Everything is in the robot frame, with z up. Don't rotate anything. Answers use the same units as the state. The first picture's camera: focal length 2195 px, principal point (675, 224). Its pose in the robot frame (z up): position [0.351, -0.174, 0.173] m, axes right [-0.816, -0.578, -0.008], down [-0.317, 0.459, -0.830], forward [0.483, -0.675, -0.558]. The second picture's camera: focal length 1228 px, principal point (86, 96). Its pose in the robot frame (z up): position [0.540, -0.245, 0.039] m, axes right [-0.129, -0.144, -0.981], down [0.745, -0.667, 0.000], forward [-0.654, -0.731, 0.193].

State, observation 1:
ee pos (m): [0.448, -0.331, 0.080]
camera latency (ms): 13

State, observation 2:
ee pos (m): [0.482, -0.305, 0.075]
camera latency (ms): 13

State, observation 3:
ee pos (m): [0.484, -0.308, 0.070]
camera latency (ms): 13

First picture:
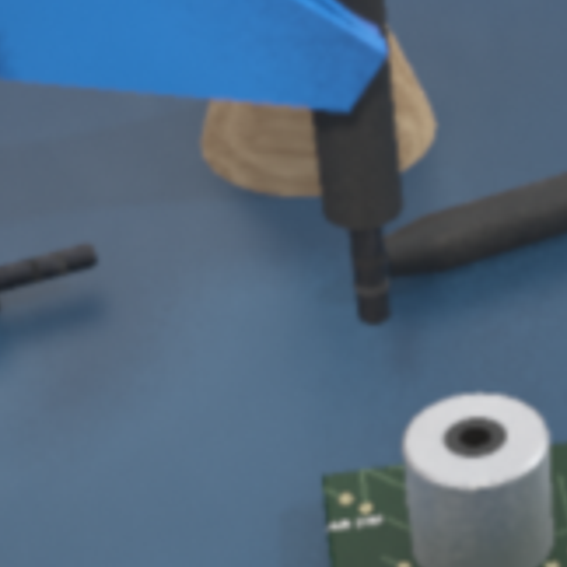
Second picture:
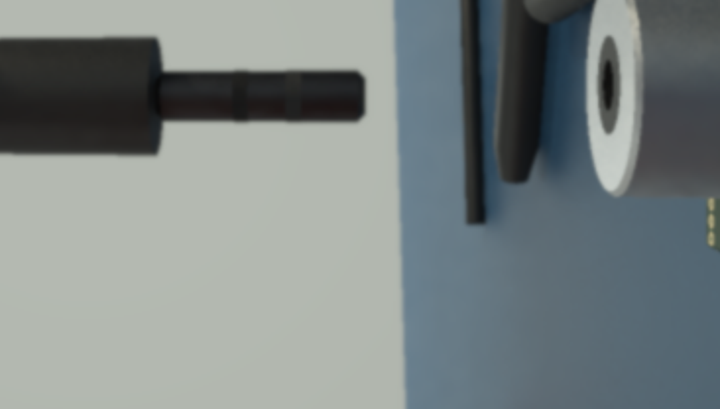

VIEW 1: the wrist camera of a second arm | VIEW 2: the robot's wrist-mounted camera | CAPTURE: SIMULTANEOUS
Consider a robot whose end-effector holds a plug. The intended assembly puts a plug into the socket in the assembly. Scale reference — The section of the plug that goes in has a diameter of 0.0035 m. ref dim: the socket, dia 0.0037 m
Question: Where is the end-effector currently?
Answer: [0.484, -0.308, 0.070]
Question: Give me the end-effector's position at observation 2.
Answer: [0.482, -0.305, 0.075]
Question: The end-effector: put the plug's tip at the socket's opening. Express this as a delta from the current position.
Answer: [-0.007, -0.007, -0.017]
